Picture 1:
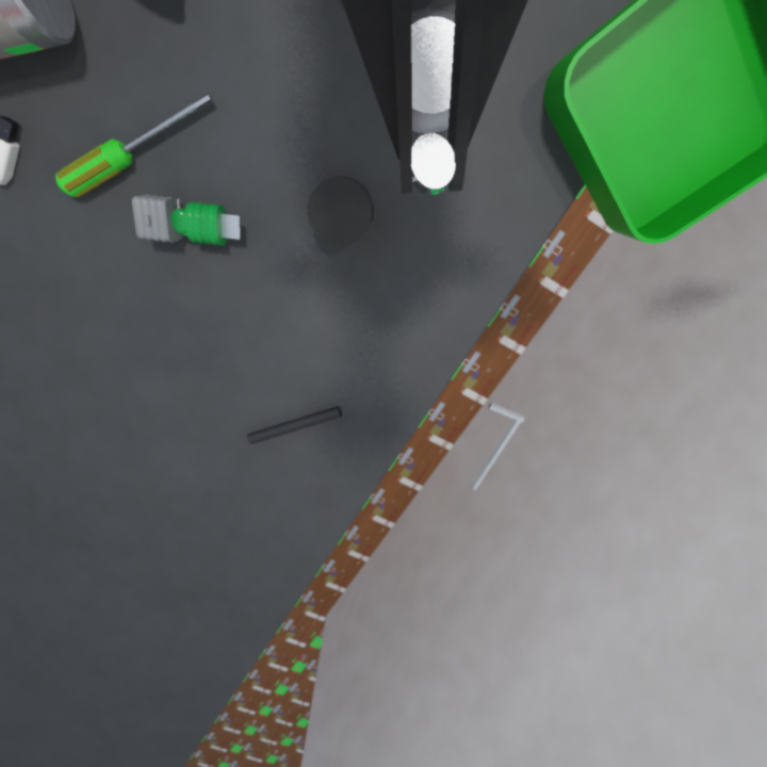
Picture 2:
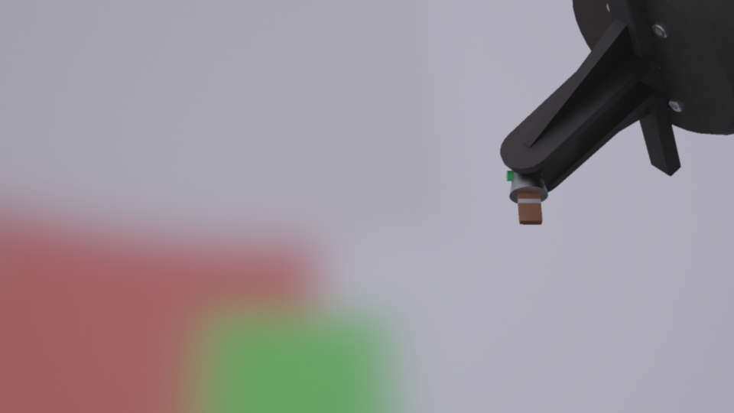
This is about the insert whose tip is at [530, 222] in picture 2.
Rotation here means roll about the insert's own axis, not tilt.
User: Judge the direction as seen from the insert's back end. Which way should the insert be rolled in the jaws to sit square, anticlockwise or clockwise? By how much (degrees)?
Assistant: clockwise, 22°

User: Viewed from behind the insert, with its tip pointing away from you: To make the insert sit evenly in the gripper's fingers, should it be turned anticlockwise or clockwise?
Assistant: clockwise
